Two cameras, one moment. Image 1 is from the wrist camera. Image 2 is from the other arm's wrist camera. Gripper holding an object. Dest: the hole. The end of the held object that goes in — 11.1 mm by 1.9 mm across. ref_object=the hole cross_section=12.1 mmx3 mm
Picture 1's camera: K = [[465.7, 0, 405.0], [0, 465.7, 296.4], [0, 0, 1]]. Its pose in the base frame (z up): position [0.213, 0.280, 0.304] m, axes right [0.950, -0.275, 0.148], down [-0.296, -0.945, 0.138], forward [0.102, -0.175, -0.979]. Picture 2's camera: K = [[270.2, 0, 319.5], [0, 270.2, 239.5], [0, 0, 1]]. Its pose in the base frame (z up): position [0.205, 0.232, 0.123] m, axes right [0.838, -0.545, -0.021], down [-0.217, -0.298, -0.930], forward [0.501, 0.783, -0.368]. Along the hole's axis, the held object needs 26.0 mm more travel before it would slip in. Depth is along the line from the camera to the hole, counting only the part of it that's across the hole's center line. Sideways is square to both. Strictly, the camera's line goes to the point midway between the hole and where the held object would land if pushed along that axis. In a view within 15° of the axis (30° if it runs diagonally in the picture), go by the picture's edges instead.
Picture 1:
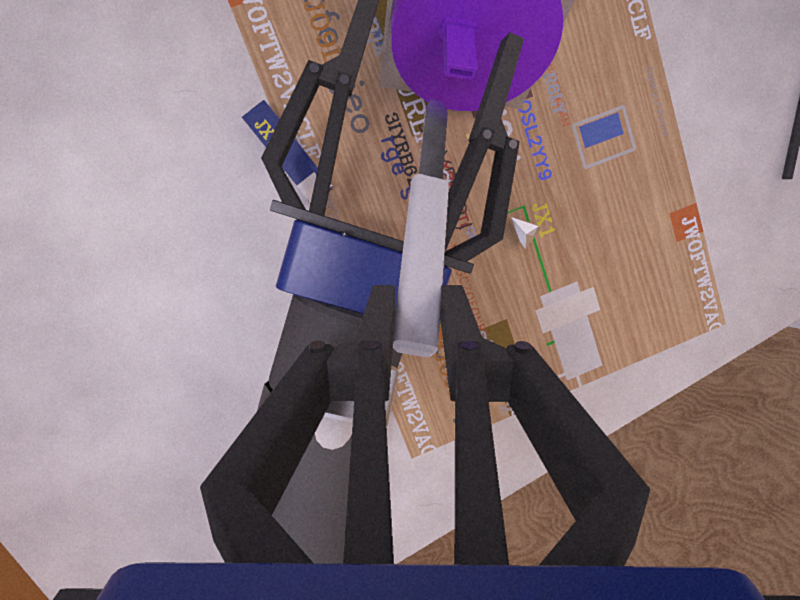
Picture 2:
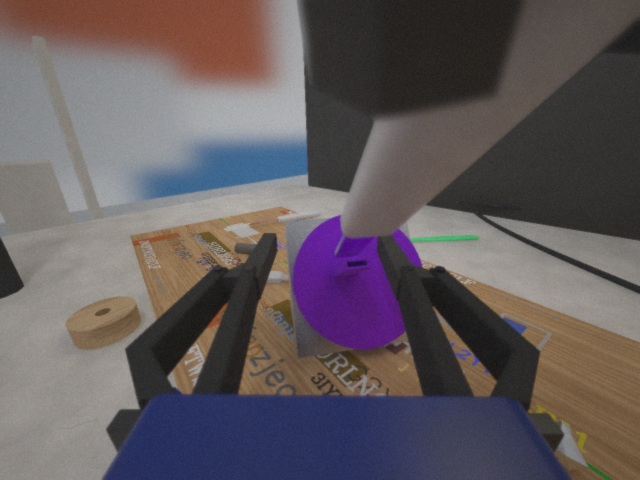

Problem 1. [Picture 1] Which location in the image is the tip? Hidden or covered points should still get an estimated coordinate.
[437, 101]
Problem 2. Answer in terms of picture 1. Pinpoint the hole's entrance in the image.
[461, 72]
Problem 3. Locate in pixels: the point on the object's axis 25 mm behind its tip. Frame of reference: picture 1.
[434, 136]
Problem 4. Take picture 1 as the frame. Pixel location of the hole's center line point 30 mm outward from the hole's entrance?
[463, 113]
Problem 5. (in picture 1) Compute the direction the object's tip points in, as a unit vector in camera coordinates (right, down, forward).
[0.09, -0.87, 0.49]
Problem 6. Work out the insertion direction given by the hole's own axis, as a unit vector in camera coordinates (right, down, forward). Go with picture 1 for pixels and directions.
[0.01, -0.90, 0.45]
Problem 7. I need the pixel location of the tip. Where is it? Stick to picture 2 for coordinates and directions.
[344, 256]
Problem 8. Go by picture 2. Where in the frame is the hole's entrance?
[357, 263]
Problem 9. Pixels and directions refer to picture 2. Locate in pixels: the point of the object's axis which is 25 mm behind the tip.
[352, 245]
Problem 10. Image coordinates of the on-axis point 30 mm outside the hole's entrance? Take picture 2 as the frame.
[374, 255]
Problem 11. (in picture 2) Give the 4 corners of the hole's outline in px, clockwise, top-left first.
[346, 262], [366, 260], [367, 265], [347, 267]
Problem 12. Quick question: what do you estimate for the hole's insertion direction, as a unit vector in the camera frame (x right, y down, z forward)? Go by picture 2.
[-0.14, 0.22, 0.96]
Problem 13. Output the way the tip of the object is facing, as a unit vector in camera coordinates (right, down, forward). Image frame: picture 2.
[-0.04, 0.24, 0.97]
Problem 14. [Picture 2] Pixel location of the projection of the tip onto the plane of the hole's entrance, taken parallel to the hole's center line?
[334, 263]
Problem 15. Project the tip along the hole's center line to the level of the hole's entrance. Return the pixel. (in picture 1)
[436, 66]
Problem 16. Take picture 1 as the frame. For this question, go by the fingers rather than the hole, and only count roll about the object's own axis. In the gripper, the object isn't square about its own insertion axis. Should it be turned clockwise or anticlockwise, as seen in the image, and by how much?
anticlockwise, 14°
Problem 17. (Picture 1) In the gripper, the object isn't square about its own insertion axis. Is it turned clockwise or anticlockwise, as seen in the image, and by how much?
clockwise, 14°
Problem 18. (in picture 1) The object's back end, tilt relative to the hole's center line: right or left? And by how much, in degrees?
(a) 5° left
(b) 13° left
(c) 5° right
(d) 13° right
a
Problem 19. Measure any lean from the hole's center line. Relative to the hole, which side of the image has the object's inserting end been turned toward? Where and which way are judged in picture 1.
Right
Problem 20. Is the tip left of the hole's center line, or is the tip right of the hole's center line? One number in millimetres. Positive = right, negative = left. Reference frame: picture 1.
-13
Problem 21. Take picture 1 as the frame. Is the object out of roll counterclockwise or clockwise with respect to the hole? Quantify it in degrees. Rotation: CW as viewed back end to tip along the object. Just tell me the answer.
2° clockwise
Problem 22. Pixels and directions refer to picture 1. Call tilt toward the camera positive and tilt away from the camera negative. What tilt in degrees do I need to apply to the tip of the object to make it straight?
+3°
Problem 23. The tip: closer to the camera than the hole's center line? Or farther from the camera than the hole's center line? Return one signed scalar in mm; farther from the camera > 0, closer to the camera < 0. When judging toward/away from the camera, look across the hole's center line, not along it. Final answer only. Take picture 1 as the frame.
-5
